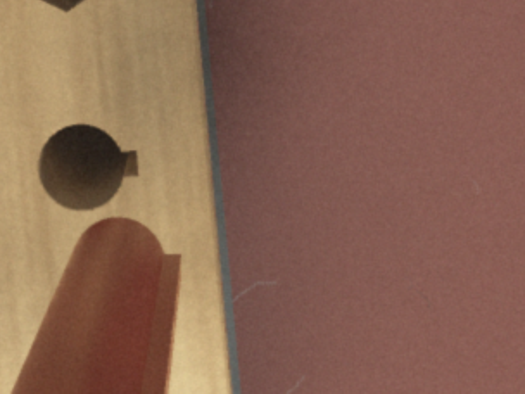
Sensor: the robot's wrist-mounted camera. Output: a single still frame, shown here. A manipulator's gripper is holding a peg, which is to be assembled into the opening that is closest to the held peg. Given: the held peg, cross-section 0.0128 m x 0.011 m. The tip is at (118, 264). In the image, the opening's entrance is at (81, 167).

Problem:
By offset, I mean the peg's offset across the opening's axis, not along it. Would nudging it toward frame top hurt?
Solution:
No

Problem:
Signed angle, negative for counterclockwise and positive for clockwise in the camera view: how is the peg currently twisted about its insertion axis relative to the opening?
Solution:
5.6°

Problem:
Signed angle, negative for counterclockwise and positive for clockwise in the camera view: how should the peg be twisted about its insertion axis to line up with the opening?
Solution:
-5.6°
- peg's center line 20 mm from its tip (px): (103, 317)
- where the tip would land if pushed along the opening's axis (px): (127, 218)
